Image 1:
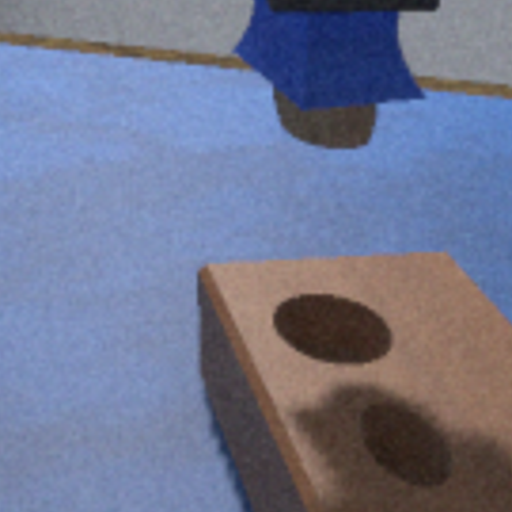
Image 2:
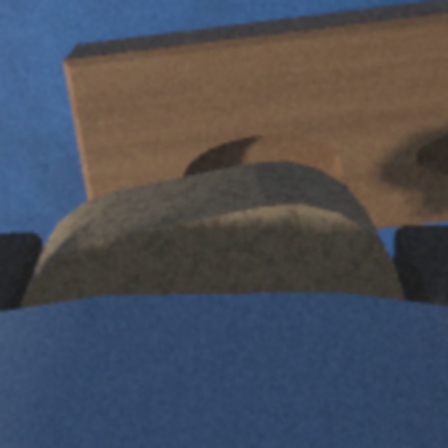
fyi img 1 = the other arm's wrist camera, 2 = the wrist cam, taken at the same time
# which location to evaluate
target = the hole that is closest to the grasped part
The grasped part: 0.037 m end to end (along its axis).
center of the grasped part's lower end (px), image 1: (324, 127)
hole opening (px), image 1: (332, 327)
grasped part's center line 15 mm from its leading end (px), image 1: (322, 19)
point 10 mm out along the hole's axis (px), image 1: (332, 257)
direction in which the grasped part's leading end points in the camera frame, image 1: [0.03, 0.94, 0.35]
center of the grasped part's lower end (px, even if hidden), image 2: (211, 235)
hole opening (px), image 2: (261, 175)
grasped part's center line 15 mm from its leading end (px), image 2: (215, 282)
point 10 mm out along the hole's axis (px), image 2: (265, 195)
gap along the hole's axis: 25.9 mm
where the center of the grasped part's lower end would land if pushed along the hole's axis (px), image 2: (211, 177)
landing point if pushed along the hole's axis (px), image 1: (323, 305)
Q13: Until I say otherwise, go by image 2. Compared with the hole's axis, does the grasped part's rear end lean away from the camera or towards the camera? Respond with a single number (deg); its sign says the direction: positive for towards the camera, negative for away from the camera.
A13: -2
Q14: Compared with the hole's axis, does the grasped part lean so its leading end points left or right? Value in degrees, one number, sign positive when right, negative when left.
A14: -1
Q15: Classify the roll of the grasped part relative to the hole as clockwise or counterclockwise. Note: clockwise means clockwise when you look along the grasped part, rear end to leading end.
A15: counterclockwise
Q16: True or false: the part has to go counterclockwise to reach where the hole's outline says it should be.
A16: False.
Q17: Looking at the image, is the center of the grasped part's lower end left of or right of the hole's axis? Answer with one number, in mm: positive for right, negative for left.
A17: -9.5
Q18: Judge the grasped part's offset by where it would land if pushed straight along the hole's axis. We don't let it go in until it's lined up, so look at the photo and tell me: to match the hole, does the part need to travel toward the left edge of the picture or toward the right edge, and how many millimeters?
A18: Toward the right edge, 9.5 mm
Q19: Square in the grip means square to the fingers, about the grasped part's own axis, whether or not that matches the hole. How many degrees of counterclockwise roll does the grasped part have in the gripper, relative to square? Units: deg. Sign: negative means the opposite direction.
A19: +11
